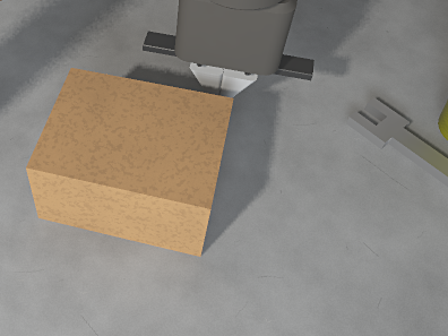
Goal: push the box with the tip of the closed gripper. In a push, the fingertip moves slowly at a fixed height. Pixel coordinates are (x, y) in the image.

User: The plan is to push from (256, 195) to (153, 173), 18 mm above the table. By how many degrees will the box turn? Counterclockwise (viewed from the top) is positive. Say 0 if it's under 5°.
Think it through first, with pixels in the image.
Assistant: In the image, it goes mostly left.
The center of mass is at (133, 159). Projected to the push's height, it's at (133, 169).
The push's line passes through the center of mass.
Pushing left, through the center of mass, slides it with almost no turn.
Answer: 0
